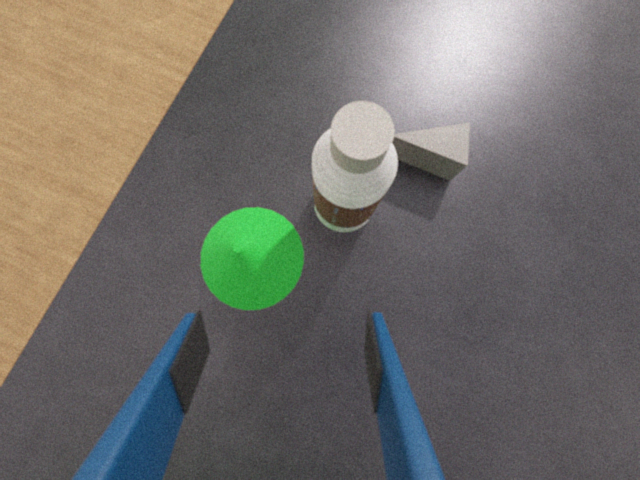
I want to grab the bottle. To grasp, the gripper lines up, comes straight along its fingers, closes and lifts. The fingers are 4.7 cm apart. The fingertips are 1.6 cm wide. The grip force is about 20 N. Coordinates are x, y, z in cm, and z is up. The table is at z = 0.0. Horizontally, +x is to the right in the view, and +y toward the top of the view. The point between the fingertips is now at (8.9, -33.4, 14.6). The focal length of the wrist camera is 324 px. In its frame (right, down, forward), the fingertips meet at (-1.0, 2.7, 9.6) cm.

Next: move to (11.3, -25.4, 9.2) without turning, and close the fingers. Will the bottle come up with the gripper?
Yes
